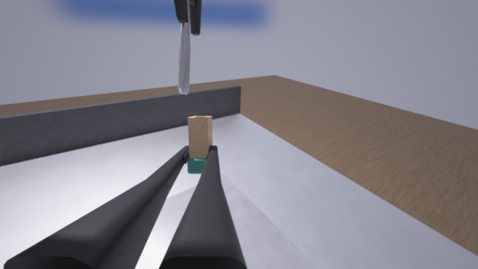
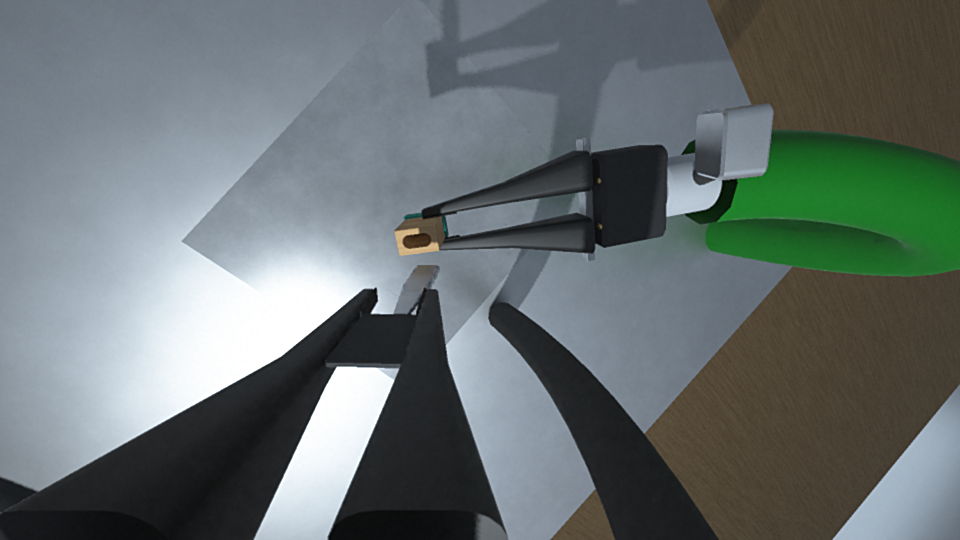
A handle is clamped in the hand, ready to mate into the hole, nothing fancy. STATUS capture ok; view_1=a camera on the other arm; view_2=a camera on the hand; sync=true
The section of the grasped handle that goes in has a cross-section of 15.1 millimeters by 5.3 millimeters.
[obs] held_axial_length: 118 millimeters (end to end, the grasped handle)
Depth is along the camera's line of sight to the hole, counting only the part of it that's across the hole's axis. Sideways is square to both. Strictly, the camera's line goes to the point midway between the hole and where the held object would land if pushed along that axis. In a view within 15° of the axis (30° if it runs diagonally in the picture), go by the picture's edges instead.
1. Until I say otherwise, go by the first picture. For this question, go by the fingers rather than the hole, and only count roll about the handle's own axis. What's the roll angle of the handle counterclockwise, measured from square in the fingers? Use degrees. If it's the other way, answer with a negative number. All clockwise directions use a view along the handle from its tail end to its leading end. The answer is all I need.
0
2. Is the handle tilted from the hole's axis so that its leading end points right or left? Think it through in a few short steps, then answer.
Leading end at (183, 94)
50 mm back along its center line: (185, 33)
If it were straight, that would be at (181, 32)
The difference has a component of 4.0 px right
At about 1.25 px/mm, that's 4.0 / 1.25 = 3.2 mm
Its tail end leans asin(3.2 / 50) = 4° that way, so its leading end points left
Answer: Left
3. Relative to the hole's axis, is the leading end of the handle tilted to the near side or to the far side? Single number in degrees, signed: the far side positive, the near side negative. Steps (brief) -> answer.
Leading end at (183, 94)
50 mm back along its center line: (185, 33)
If it were straight, that would be at (181, 32)
The difference has a component of 0.5 px to the near side
At about 0.47 px/mm, that's 0.5 / 0.47 = 1.1 mm
Its tail end leans asin(1.1 / 50) = 1° that way, so its leading end points to the far side
Answer: 1
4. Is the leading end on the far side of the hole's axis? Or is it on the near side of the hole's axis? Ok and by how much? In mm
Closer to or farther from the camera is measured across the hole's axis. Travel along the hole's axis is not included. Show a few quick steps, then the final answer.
The first picture: leading end at (183, 94), hole at (200, 116)
The second picture: leading end at (428, 267), hole at (416, 241)
Let g be the gap along the axis, d the offset away from the first picture's camera, and s the offset to the right in the first picture
s ≈ -14.3 mm
In the first picture it looks 19.6 mm out along the axis: 1.0 g + 0.04 d = 19.6
In the second picture it looks 9.5 mm out along the axis: 0.31 g + 0.79 d - 0.52 s = 9.5
Solving: g = 19.8 mm, d = -5.2 mm
Answer: Near side, 5.2 mm
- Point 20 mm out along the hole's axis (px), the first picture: (200, 94)
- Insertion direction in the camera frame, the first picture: [0.00, 0.99, 0.14]
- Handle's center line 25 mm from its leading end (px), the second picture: (421, 279)
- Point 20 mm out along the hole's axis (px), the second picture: (411, 249)
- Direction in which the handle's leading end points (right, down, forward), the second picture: [0.02, -0.27, 0.96]
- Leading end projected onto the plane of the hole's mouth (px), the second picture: (433, 257)
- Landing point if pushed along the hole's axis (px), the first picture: (184, 117)
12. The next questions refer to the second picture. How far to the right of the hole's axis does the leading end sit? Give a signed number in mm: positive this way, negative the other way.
14.4
